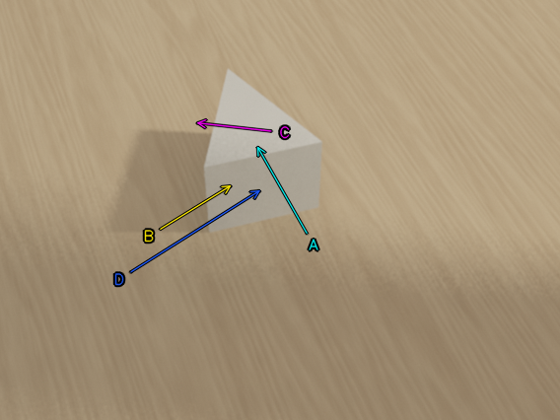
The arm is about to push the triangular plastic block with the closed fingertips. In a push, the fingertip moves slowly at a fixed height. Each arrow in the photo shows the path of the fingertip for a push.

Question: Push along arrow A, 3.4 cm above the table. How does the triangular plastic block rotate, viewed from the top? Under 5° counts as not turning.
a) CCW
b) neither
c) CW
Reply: b
